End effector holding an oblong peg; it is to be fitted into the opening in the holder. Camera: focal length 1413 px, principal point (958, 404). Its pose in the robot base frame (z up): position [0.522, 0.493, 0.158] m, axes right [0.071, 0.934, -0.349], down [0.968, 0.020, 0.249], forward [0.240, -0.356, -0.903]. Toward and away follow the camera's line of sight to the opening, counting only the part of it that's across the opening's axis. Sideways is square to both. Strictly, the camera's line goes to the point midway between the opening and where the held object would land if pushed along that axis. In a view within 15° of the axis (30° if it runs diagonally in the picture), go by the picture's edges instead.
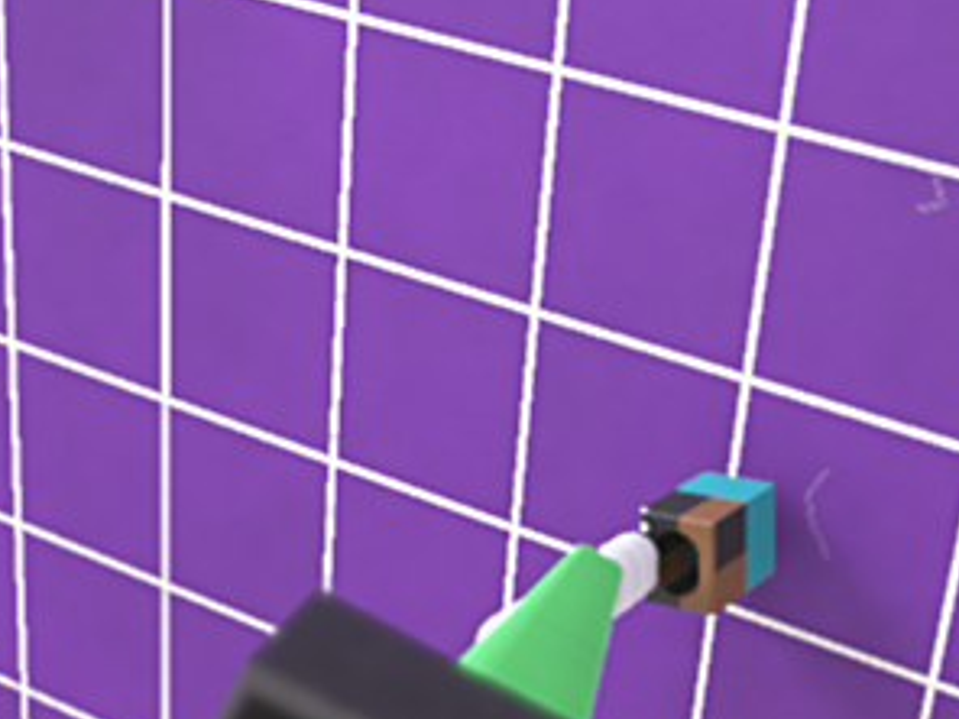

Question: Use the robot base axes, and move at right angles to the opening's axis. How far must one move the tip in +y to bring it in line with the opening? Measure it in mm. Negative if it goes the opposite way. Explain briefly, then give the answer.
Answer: Move down in the image ≈ 2.8 mm, along [0.86, 0.52, 0.00]
Move away from the camera ≈ -3.6 mm, along [0.52, -0.86, 0.00]
y: 2.8 × 0.52 + -3.6 × -0.86 = 4.6 mm
Answer: 4.6
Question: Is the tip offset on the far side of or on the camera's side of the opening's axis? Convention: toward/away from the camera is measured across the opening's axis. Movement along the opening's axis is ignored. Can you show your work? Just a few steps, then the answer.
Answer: Tip at (634, 564), opening at (676, 563)
Gap along the axis ≈ 2.4 mm
Pushed straight in, it lands at (644, 557)
Its miss has a component of 23.1 px away from the camera
Scale that way ≈ 6.42 px/mm
Offset = 23.1 / 6.42 = 3.6 mm
Answer: far side
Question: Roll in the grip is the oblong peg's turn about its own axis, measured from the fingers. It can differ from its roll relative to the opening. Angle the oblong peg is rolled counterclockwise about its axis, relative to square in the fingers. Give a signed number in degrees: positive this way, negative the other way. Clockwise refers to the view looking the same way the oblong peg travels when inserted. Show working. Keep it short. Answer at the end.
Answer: Across its tip, its midline runs from (634, 595) to (634, 533)
Square in the fingers, that would run from (618, 588) to (649, 540)
So it's rolled about 31° counterclockwise
Answer: 31
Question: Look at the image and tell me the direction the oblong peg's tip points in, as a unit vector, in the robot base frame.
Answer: [0.06, -0.16, -0.99]
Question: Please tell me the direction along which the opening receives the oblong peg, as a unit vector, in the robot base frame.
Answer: [0.00, 0.00, -1.00]
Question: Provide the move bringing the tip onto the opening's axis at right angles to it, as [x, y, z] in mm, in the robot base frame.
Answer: [0.5, 4.5, 0.0]
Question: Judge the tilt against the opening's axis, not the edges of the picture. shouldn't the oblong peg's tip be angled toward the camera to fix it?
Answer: yes
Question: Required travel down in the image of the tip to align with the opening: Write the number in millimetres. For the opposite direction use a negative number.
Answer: 2.8
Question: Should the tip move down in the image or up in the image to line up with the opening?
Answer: down
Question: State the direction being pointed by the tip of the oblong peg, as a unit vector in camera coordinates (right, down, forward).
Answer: [0.20, -0.19, 0.96]
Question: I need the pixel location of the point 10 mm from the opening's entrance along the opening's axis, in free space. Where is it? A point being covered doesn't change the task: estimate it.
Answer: (631, 593)
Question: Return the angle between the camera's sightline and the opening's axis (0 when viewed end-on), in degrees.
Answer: 38 deg
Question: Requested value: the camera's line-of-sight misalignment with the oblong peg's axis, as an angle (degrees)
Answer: 30 deg
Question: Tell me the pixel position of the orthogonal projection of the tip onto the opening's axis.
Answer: (666, 570)
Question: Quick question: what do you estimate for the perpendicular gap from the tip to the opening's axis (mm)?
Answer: 4.5 mm
